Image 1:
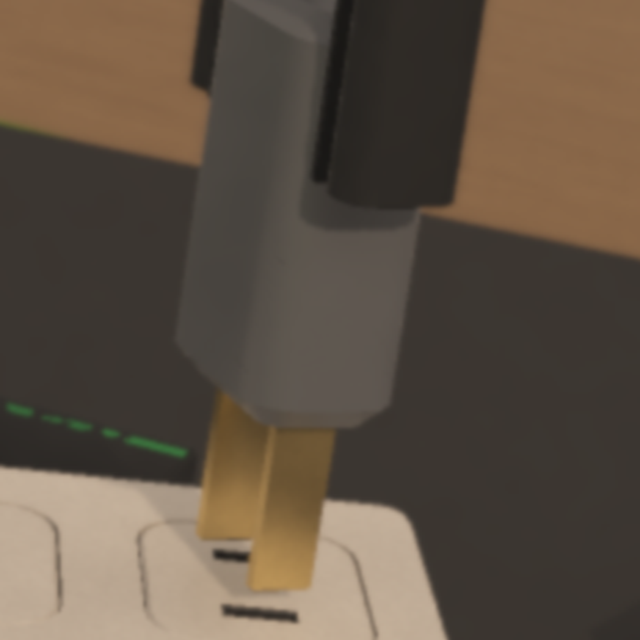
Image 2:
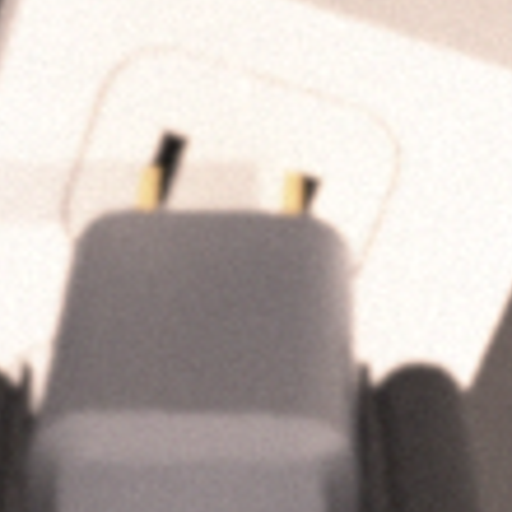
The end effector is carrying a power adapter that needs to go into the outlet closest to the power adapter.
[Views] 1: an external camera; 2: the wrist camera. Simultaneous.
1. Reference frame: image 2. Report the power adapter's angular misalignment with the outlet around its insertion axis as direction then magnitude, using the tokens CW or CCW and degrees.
CCW 19

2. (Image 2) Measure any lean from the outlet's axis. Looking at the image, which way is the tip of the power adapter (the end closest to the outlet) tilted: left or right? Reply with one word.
right

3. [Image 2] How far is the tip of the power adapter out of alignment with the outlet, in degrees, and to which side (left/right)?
3 degrees, right

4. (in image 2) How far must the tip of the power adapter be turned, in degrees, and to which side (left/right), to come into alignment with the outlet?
3 degrees, left

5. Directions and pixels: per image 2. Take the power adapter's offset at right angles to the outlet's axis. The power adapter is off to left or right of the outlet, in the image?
Left

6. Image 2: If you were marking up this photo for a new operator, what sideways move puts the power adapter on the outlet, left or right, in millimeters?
Right, 1 mm
